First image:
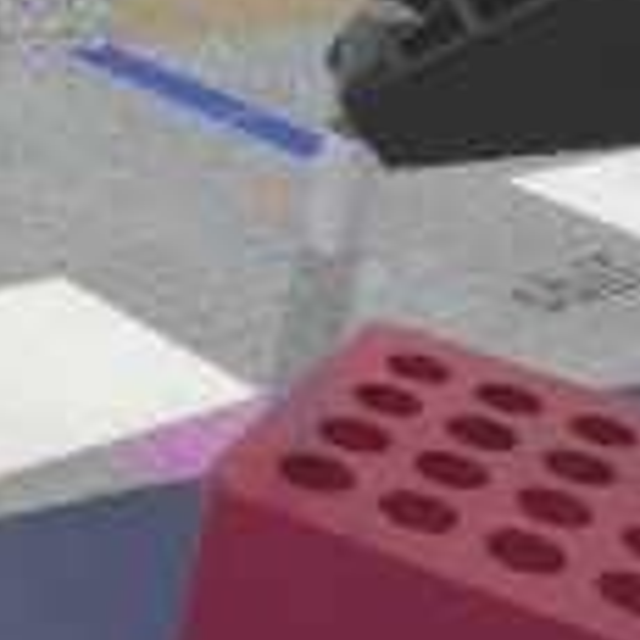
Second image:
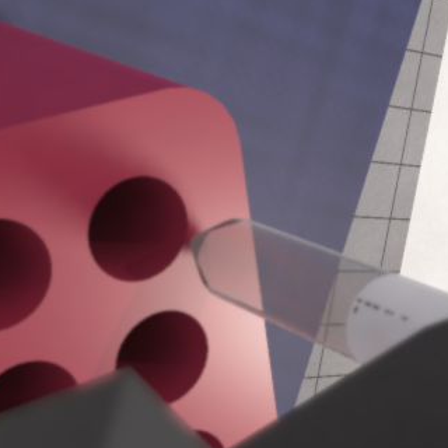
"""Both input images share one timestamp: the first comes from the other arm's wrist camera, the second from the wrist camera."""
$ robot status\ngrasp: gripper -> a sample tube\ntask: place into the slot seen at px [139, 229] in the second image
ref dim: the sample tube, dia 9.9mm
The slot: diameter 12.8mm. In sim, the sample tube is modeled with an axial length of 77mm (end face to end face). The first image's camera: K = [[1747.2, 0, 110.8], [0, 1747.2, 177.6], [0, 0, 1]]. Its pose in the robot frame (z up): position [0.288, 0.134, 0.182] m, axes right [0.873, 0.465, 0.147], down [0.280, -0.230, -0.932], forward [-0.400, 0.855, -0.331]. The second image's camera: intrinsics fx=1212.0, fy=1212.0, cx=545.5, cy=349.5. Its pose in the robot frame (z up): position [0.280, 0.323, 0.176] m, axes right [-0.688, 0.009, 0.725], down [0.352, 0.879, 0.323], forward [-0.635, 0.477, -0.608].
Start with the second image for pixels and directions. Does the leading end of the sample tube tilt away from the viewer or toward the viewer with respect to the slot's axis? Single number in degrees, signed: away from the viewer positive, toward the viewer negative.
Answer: 5
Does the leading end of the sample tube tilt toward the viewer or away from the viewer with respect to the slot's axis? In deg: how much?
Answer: 5° away
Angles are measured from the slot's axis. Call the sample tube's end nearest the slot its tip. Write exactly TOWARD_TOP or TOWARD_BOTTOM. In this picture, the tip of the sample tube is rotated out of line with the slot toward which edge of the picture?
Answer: TOWARD_BOTTOM
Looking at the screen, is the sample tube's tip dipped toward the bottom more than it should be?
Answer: Yes
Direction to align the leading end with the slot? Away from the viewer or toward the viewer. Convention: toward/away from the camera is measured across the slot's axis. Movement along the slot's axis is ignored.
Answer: toward
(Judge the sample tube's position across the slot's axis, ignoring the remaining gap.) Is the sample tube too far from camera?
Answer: Yes
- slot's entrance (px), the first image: [316, 472]
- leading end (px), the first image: [285, 447]
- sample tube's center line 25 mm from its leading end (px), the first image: [316, 315]
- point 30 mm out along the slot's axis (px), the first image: [352, 302]
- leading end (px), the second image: [198, 243]
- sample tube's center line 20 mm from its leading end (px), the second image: [288, 281]
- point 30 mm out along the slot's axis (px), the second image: [293, 306]
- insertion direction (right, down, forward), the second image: [-0.73, -0.32, 0.61]
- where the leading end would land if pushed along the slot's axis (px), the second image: [197, 243]
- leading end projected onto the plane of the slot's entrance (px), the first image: [285, 448]
